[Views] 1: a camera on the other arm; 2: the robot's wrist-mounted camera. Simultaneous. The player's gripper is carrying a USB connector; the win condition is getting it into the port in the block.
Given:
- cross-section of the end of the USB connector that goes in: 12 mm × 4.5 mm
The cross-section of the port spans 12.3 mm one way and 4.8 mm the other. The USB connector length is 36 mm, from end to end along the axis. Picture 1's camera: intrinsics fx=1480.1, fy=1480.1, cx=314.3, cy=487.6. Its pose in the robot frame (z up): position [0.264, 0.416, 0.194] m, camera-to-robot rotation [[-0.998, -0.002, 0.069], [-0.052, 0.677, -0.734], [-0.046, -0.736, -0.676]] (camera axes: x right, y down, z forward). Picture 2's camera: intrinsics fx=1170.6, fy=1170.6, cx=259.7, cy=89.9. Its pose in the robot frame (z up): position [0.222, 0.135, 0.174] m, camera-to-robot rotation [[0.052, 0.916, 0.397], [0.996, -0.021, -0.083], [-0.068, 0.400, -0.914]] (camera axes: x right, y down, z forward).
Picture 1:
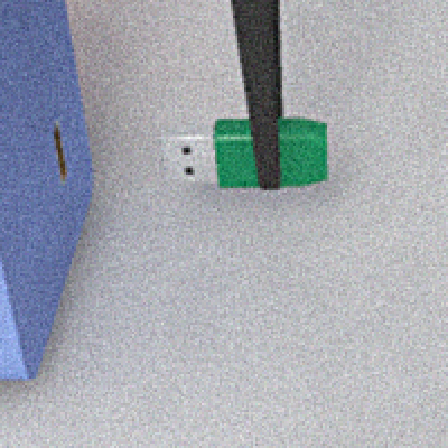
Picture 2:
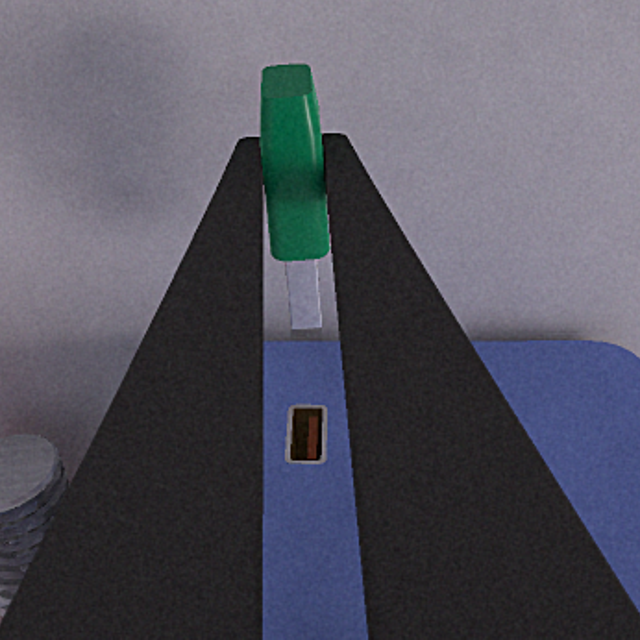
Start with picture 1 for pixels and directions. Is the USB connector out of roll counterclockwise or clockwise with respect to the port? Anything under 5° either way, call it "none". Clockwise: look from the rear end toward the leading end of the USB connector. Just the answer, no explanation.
none

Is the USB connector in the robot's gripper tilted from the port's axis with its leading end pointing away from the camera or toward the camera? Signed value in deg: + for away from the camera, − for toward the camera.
-2

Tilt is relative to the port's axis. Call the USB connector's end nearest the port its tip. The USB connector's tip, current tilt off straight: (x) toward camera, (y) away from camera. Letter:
x
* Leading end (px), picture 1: (163, 155)
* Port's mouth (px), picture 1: (60, 153)
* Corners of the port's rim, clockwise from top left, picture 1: (57, 123), (66, 172), (62, 183), (53, 134)
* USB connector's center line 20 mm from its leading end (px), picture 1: (253, 153)
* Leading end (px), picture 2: (305, 306)
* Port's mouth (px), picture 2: (306, 433)
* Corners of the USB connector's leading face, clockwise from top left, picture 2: (289, 286), (319, 284), (322, 328), (291, 330)
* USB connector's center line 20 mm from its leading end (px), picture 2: (295, 187)
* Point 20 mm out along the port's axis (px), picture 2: (301, 326)
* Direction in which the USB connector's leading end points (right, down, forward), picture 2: [0.09, 0.92, 0.38]
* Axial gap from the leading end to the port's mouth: 23.2 mm
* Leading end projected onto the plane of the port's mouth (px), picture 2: (311, 431)
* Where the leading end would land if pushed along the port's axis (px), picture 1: (59, 156)

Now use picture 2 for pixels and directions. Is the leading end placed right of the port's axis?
Yes
